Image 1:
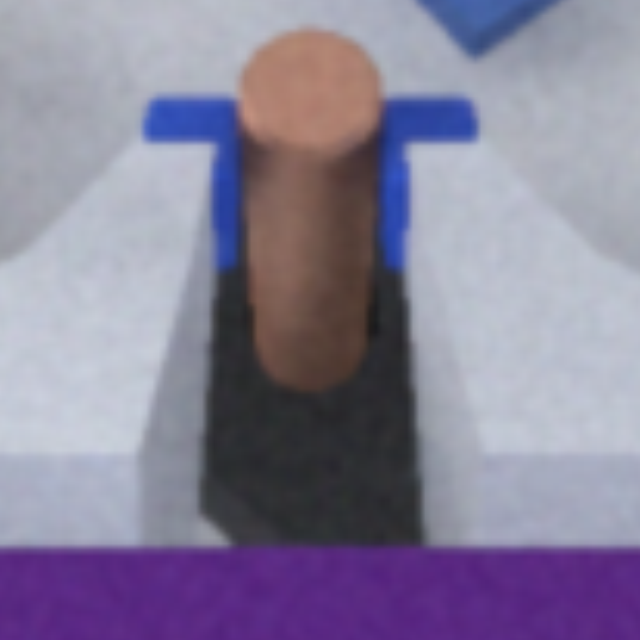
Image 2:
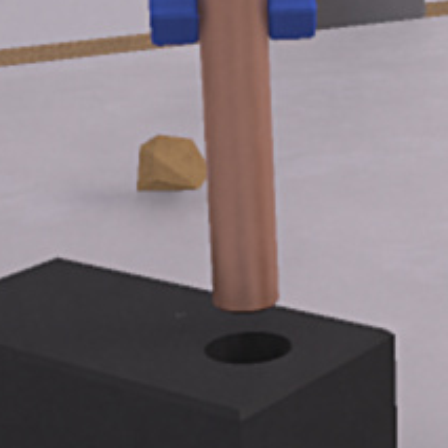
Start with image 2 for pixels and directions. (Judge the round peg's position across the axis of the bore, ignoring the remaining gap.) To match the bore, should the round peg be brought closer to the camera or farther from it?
Closer
